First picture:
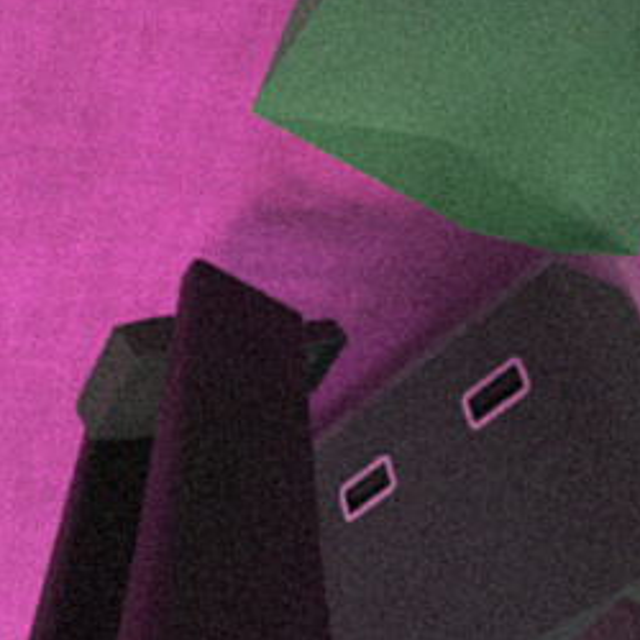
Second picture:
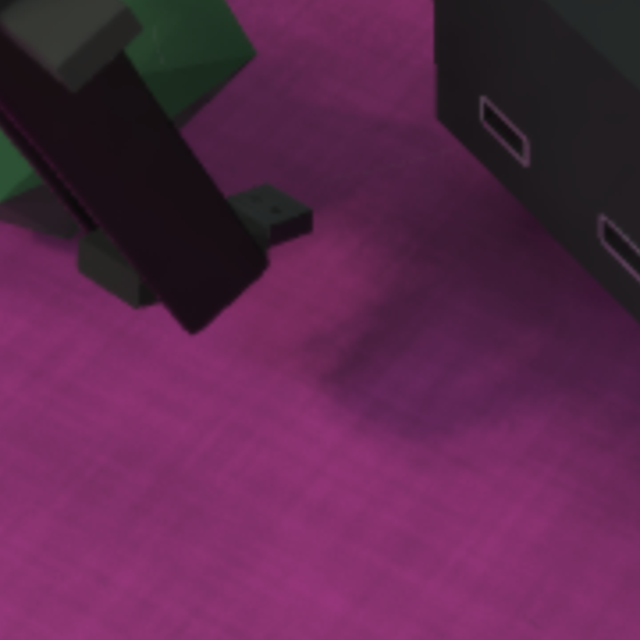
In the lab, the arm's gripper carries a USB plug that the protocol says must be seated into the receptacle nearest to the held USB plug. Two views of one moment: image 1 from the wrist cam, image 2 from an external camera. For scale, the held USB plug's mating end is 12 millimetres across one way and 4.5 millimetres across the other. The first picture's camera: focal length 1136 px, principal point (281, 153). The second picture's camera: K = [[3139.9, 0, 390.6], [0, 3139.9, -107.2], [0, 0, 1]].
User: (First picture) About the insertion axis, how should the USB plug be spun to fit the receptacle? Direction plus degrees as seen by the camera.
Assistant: CW 11°
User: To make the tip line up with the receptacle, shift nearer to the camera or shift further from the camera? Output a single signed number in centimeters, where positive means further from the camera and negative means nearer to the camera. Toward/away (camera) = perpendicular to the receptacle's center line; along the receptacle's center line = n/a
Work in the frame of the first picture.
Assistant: 0.50
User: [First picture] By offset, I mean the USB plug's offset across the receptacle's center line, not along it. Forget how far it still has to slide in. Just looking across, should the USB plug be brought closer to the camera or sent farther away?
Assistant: farther away
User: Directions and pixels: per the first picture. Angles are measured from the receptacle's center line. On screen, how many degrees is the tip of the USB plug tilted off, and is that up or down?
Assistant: 17°, up
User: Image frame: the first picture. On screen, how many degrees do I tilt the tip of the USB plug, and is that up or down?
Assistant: 17°, down
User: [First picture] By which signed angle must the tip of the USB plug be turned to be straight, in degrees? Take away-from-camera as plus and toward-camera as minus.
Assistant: -7°
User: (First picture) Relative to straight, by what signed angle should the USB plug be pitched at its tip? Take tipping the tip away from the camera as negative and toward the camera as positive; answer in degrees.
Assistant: +7°
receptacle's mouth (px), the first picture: (495, 393)
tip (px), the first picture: (325, 355)
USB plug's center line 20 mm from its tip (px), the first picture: (220, 368)
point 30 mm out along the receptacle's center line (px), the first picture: (370, 354)
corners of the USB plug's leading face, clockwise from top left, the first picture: (334, 317), (350, 338), (315, 393), (300, 372)
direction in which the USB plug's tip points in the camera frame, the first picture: [0.76, 0.03, 0.65]
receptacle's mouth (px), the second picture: (504, 130)
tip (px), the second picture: (290, 207)
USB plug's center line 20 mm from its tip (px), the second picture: (199, 240)
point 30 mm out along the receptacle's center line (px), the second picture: (361, 203)
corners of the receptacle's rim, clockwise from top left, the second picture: (483, 99), (525, 141), (525, 162), (483, 120)
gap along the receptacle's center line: 4.28 cm
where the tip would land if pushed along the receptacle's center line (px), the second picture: (497, 102)
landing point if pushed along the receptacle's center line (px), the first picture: (512, 413)
